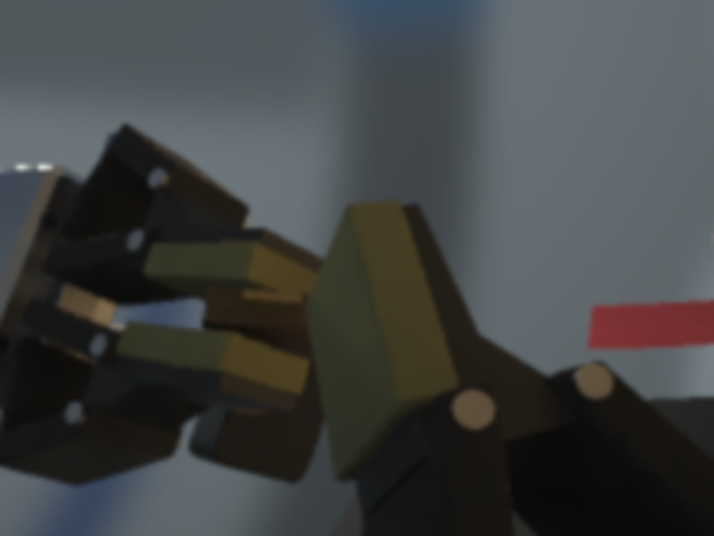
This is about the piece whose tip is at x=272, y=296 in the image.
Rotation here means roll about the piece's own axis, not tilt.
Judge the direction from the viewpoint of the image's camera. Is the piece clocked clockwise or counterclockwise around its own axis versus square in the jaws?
counterclockwise

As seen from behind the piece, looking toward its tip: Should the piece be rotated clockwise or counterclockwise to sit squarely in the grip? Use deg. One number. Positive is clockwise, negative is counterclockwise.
-7

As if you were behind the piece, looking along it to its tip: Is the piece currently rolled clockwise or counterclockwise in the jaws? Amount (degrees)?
7 degrees clockwise
